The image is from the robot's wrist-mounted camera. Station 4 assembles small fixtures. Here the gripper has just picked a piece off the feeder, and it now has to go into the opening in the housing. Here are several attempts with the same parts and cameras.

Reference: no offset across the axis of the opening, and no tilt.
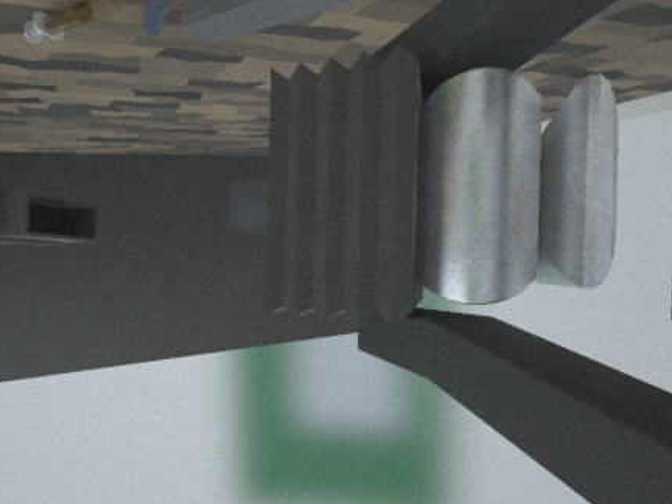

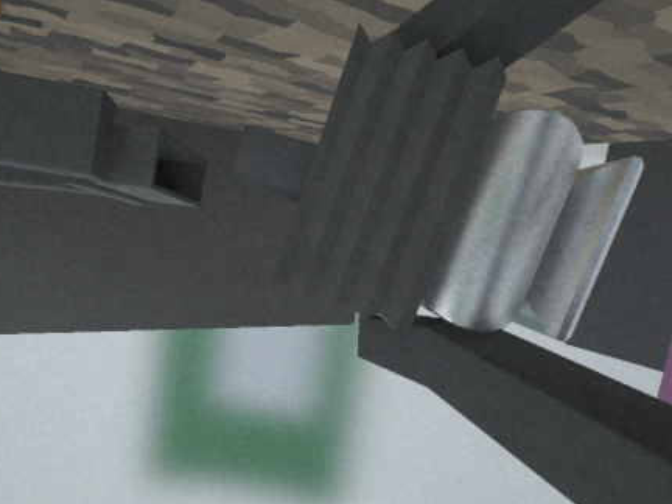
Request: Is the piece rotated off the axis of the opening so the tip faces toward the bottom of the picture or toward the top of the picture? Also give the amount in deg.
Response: 11 degrees up
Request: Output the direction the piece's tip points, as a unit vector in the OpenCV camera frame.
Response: [-0.94, -0.32, 0.14]
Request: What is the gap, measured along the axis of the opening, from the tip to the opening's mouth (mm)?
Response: 17

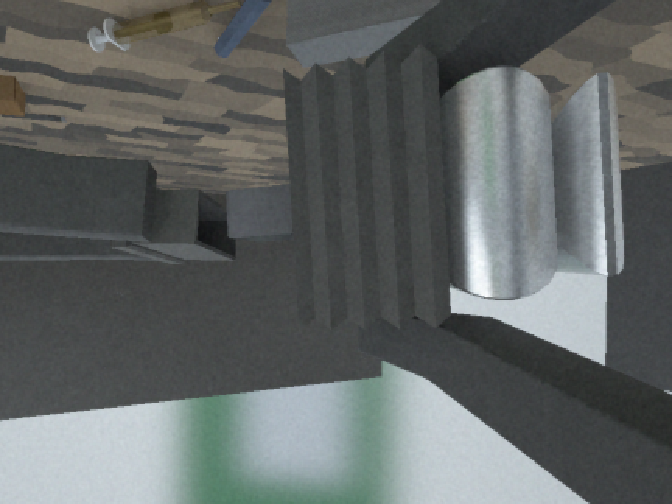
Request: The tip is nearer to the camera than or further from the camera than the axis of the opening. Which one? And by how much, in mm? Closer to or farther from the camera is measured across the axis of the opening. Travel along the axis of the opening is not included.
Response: 7 mm nearer
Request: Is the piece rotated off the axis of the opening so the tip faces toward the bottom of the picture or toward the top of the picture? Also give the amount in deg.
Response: 5 degrees down
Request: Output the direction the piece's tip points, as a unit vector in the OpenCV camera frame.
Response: [-0.96, 0.06, 0.27]
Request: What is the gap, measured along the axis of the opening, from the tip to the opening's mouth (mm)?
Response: 9

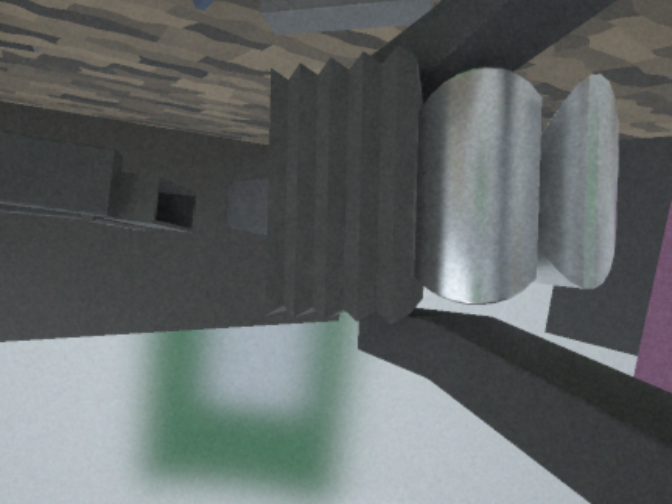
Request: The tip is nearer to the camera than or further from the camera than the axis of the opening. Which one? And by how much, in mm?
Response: 14 mm nearer
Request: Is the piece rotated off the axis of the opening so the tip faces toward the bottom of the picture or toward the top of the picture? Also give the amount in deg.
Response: 7 degrees down
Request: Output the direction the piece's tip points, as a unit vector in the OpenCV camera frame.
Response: [-0.90, -0.02, 0.43]
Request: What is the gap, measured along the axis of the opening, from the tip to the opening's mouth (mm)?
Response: 27

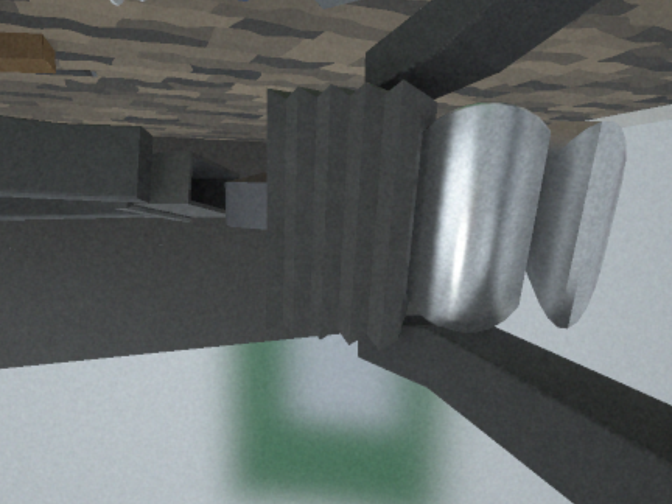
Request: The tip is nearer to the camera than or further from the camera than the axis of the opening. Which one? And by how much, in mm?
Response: 5 mm nearer
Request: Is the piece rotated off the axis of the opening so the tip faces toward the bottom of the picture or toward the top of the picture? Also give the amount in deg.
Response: 3 degrees up
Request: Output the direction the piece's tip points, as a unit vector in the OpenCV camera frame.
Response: [-0.90, -0.11, 0.43]
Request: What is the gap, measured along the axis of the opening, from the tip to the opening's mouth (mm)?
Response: 12

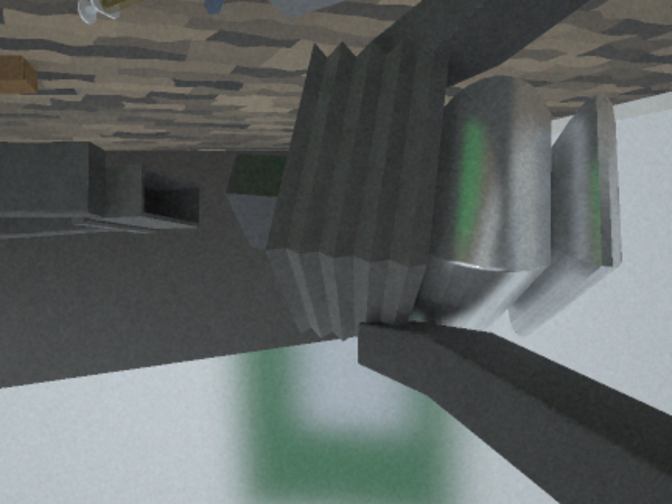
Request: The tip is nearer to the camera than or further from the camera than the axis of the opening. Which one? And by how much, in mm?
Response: 4 mm nearer
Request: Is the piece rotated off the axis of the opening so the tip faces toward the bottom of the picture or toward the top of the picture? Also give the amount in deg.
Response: 7 degrees up
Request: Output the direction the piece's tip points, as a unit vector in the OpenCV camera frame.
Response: [-0.94, -0.13, 0.33]
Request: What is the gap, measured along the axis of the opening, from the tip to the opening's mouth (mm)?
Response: 24

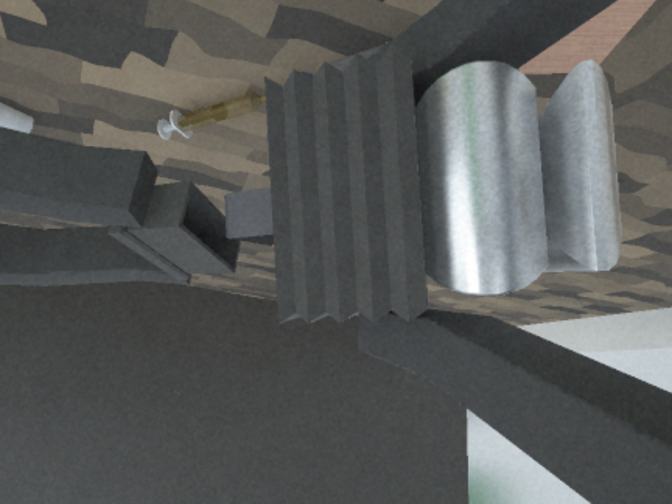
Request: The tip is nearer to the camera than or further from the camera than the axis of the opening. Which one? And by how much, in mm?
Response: 3 mm nearer
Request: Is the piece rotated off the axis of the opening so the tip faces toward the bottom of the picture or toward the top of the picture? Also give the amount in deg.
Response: 2 degrees down
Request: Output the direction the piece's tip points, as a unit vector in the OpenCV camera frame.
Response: [-0.91, 0.06, 0.41]
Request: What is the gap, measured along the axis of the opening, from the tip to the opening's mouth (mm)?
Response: 12
